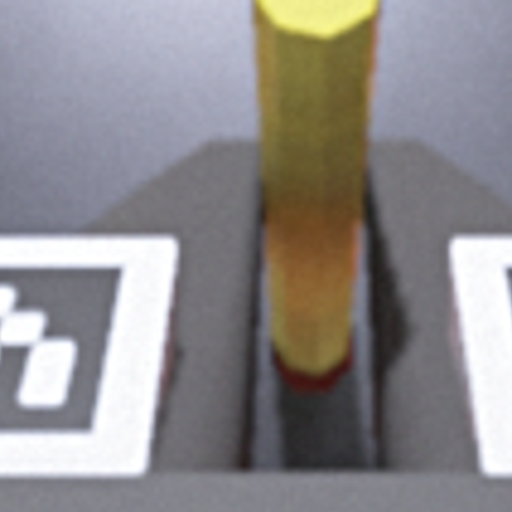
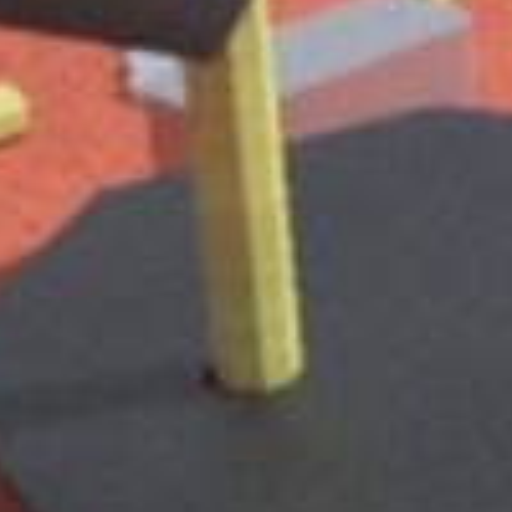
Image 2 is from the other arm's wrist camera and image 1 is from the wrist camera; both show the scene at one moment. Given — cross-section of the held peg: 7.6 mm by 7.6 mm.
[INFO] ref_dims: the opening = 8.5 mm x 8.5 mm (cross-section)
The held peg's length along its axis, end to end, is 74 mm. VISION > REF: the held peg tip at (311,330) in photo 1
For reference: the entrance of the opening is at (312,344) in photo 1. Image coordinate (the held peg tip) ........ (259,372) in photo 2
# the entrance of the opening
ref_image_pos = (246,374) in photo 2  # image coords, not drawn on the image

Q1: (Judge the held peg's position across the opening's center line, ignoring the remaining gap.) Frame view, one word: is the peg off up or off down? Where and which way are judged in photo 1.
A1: up
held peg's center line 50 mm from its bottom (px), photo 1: (315,134)
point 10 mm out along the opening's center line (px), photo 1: (312,315)
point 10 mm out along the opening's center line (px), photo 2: (236,282)
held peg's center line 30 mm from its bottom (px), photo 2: (228,81)
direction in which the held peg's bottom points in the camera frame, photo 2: [0.04, 0.83, 0.55]
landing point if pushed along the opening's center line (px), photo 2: (259,373)
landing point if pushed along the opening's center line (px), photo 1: (311,330)
